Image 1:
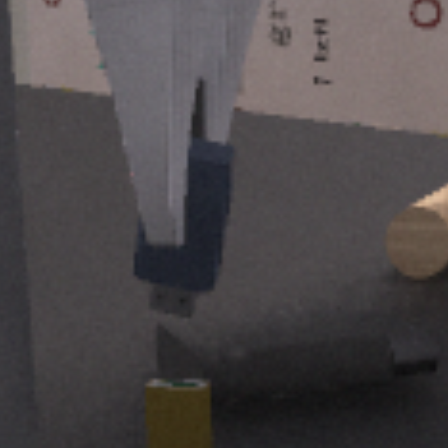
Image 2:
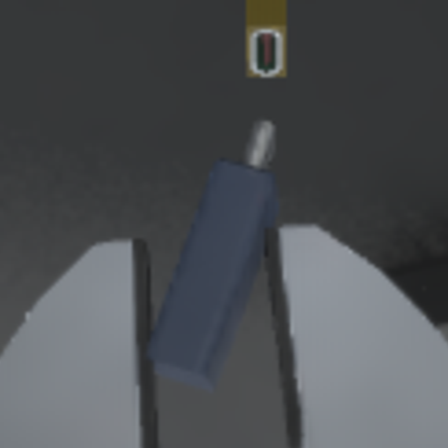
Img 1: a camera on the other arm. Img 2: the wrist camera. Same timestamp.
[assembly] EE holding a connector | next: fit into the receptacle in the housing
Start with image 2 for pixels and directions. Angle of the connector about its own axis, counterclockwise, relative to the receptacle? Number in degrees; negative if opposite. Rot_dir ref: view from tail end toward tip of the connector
0
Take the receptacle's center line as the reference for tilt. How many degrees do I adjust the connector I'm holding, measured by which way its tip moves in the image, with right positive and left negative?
-17°
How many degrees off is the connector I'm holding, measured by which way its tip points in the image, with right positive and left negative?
17°
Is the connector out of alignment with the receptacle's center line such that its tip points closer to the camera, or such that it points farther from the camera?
Closer
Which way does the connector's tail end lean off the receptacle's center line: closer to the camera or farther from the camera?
Farther
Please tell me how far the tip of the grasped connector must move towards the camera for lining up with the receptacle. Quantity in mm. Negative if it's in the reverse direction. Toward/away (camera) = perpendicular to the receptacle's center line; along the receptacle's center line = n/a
-1.0
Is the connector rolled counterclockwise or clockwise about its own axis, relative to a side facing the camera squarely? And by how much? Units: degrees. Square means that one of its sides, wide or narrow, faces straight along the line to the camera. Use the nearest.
Counterclockwise, 9°
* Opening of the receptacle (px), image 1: (178, 384)
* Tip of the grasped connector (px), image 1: (171, 311)
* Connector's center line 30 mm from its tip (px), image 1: (191, 157)
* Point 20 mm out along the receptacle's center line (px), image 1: (175, 273)
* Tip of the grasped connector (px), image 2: (266, 131)
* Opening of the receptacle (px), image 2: (266, 52)
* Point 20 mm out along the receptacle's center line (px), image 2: (266, 182)
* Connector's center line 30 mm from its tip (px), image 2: (185, 360)
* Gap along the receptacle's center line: 13.3 mm
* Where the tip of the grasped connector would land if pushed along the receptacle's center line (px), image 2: (266, 48)
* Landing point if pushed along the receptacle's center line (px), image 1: (172, 384)
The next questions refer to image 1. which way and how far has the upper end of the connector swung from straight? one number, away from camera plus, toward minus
-20°
